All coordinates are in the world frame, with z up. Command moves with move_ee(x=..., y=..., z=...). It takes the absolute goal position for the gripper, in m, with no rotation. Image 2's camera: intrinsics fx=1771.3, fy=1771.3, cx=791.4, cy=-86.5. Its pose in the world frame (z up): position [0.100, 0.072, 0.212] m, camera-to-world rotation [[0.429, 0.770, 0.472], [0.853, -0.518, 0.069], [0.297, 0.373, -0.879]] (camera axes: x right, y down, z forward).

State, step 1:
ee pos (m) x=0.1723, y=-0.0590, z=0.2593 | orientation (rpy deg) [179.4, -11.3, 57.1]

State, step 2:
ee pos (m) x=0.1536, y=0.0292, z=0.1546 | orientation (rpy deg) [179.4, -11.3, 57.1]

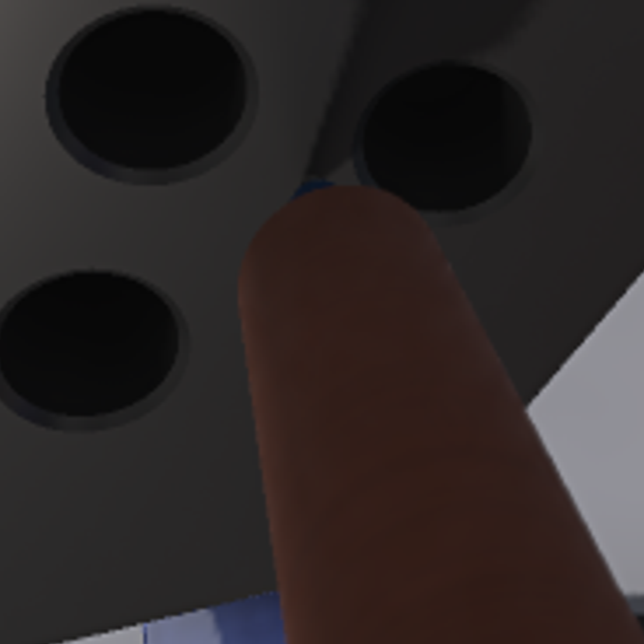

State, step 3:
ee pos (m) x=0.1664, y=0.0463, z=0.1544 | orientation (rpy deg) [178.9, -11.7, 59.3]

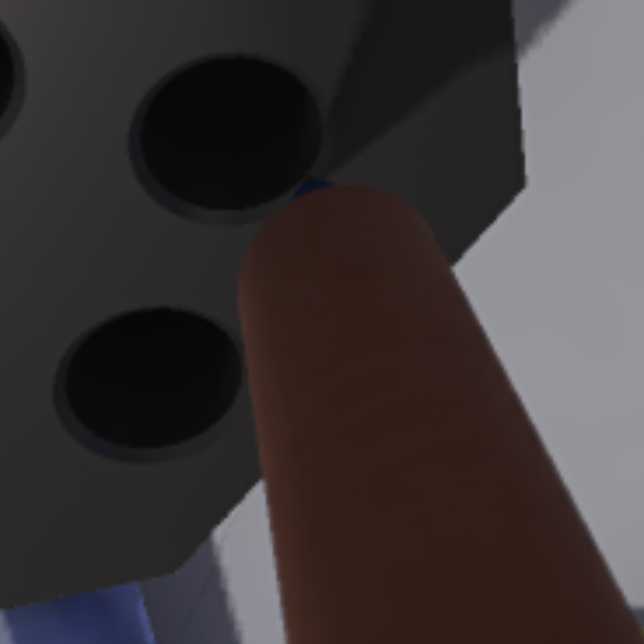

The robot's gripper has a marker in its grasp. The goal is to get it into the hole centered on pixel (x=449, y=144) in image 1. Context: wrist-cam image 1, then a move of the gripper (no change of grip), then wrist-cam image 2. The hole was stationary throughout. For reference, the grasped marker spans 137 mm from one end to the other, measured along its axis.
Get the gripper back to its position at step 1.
move_ee(x=0.1723, y=-0.0590, z=0.2593)
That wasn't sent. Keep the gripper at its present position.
move_ee(x=0.1664, y=0.0463, z=0.1544)
